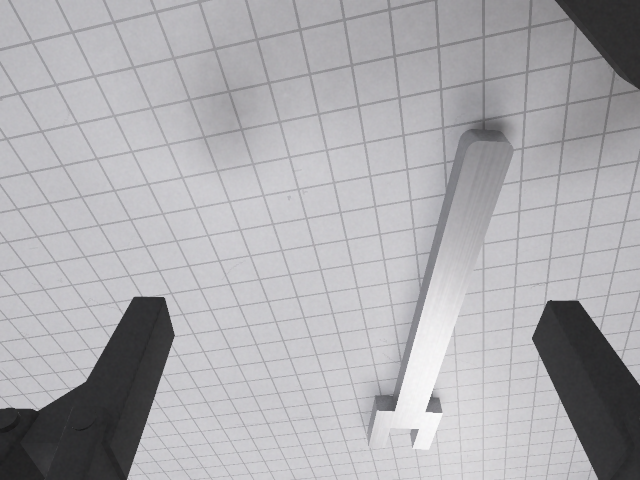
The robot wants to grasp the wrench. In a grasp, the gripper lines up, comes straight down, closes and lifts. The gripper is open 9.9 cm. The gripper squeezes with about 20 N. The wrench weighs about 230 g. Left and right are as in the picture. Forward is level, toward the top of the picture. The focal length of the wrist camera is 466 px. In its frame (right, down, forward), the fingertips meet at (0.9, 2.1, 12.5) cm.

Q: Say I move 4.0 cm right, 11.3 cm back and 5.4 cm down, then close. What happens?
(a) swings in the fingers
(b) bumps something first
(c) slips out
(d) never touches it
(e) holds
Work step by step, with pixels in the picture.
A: Open fingertips: (319, 393) and (515, 395)
Their height above the table: 0.6 cm
Way in: clear.
The fingers overlap it by 0.3 cm from their tips.
Width at the pads: 1.5 cm
Once gripped, the pads press on it head-on.
Weight: about 230 g
Center of mass: (427, 342), 3.9 cm horizontally from the middle of where it's gripped
The pads can hold that.
Answer: e
